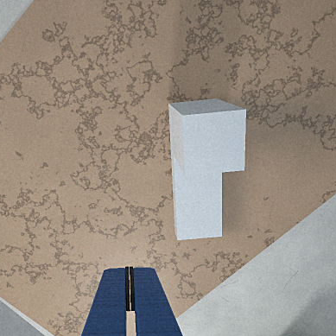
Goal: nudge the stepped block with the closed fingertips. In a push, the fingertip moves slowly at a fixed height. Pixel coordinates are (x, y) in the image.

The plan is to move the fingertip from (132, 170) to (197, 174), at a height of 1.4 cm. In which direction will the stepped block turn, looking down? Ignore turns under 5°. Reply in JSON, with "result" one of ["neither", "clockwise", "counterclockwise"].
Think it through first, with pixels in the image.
In the image, it goes mostly right.
The center of mass is at (200, 154). Projected to the push's height, it's at (197, 150).
The push's line passes below the center of mass.
Pushing right, below the center of mass, turns it counterclockwise.
Answer: {"result": "counterclockwise"}
